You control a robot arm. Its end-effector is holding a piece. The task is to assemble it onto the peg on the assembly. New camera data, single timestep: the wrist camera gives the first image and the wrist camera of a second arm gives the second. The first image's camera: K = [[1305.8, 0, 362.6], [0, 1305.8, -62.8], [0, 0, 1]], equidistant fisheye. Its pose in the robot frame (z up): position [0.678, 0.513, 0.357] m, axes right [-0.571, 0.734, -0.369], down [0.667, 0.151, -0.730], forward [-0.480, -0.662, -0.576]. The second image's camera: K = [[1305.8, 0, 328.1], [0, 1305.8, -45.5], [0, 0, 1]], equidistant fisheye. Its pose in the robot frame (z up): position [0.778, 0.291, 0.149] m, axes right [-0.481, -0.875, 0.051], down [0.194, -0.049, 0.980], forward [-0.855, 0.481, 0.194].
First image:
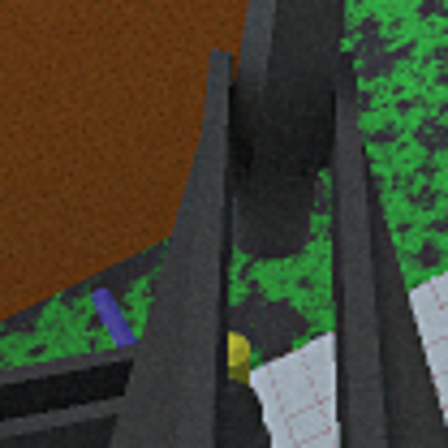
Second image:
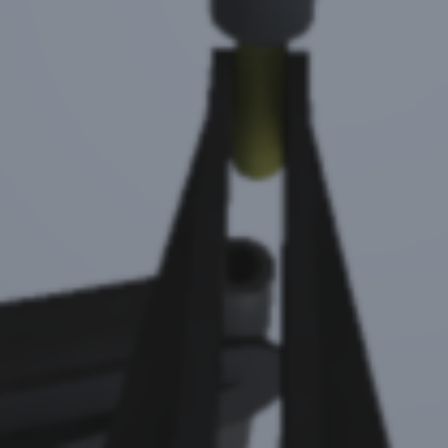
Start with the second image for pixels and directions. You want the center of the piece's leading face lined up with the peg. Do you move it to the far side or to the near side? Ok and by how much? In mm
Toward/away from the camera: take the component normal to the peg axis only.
6.0 mm to the near side
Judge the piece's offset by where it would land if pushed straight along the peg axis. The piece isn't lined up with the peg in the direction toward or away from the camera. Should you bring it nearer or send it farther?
Nearer
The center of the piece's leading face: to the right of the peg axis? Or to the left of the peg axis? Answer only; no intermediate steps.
left
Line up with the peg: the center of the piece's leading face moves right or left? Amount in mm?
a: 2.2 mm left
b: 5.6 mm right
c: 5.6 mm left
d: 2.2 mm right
d
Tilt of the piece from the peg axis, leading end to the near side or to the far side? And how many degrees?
5 degrees to the near side
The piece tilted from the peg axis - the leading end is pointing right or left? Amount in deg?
1 degree right
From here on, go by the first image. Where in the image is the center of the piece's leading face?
[268, 231]
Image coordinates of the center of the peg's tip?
[227, 343]
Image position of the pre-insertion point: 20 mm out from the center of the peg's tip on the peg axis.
[223, 257]
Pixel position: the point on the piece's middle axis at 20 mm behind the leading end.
[281, 126]
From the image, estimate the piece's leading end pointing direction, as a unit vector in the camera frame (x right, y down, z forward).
[-0.13, 0.82, 0.56]
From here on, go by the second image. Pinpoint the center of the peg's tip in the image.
[256, 171]
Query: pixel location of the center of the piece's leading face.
[238, 264]
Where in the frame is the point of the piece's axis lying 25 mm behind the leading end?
[233, 352]
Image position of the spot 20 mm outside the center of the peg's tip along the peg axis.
[253, 269]
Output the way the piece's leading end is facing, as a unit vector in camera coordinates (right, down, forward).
[0.09, -0.77, -0.64]
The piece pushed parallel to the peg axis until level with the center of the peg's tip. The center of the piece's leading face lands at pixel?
[241, 140]
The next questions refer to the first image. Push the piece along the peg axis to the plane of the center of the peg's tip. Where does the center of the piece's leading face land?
[269, 344]
